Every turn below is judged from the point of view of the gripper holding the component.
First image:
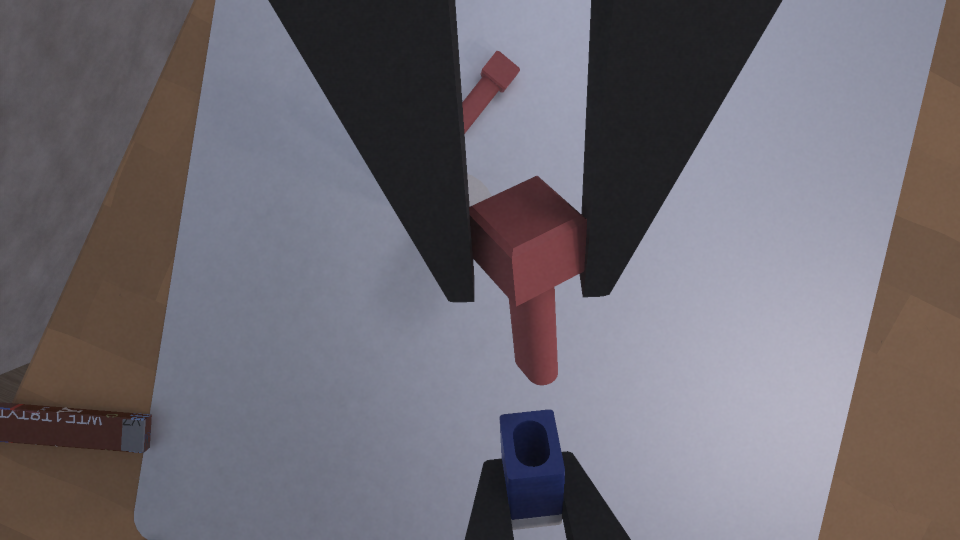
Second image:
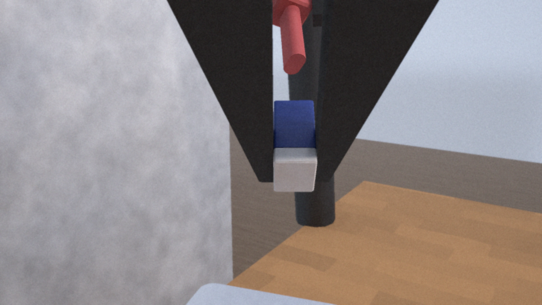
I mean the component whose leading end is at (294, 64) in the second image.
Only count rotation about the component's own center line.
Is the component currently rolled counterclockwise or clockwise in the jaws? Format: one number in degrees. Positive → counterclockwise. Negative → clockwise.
30

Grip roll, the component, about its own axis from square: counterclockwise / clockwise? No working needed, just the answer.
counterclockwise
